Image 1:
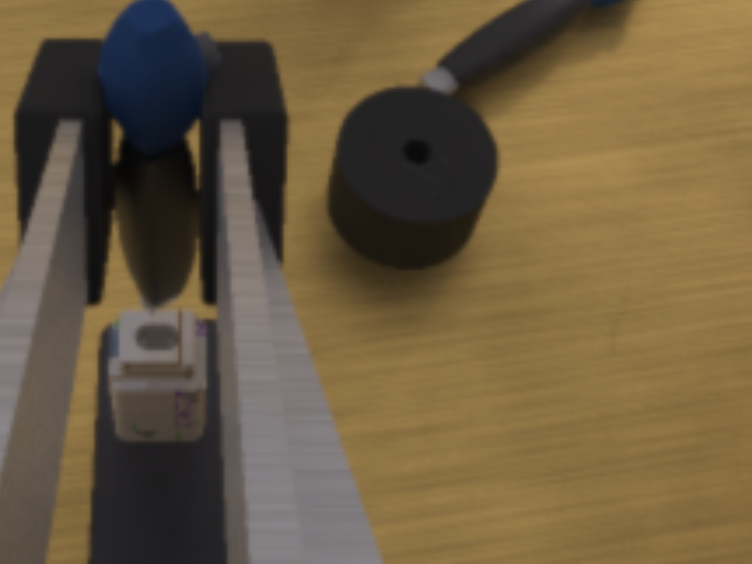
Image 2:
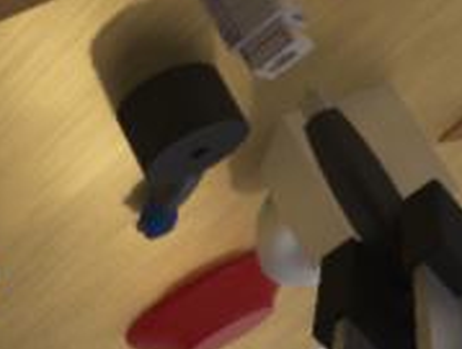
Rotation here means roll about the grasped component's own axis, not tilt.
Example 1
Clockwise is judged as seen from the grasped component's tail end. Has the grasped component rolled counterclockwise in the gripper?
yes

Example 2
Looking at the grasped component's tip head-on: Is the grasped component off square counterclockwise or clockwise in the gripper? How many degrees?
27° clockwise

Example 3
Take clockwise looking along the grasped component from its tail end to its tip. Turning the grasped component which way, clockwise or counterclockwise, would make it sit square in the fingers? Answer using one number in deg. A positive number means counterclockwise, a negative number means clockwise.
-27

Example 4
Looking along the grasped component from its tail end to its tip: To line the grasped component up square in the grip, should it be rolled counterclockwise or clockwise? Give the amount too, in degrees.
27° clockwise
